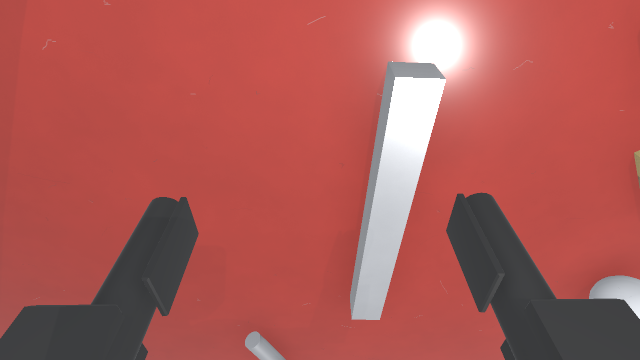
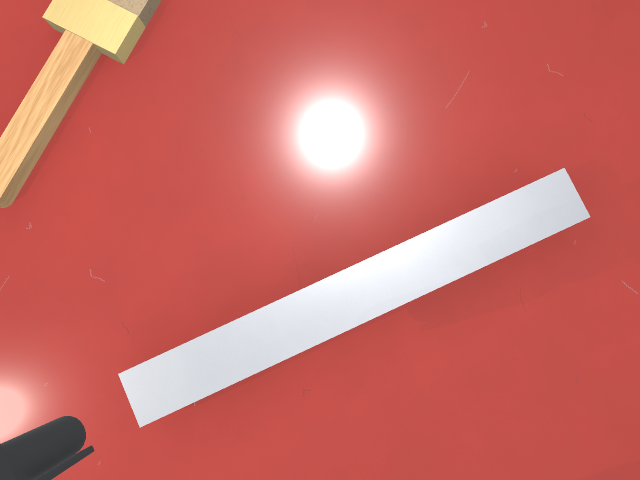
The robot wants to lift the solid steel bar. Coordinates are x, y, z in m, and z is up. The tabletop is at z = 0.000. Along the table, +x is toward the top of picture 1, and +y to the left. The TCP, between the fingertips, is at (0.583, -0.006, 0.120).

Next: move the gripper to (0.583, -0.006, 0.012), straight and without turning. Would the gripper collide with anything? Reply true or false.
true
